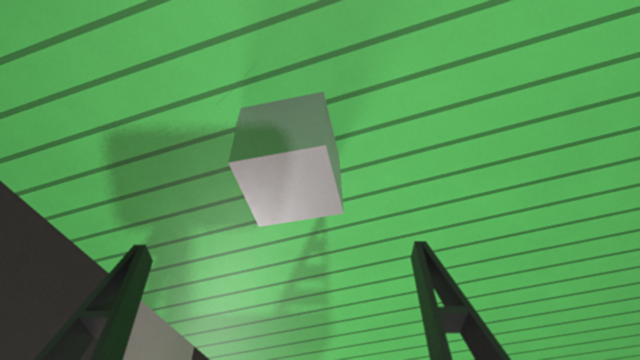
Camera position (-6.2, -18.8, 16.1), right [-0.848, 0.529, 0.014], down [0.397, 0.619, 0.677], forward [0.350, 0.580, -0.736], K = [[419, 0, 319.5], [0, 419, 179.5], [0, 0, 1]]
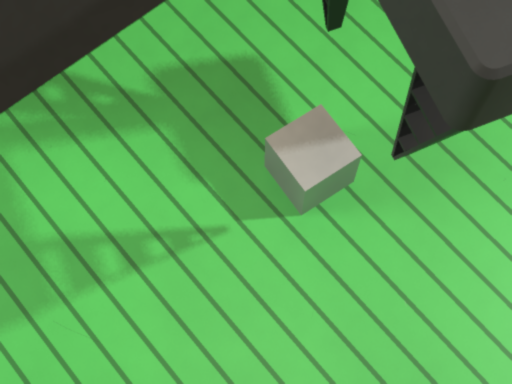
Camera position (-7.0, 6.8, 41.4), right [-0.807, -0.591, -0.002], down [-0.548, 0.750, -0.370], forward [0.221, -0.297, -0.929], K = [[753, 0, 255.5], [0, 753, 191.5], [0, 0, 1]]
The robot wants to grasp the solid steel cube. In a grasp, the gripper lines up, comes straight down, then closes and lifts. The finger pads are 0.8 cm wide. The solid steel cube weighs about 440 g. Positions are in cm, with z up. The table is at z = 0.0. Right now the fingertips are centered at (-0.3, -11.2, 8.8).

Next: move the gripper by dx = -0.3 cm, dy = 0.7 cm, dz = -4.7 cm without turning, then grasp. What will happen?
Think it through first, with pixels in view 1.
Open fingertips: (205, 158) and (405, 156)
Their height above the table: 4.1 cm
Way in: clear.
Between the pads: nothing. They close 0.3 cm short of it.
Answer: The fingers miss it, and close on air.
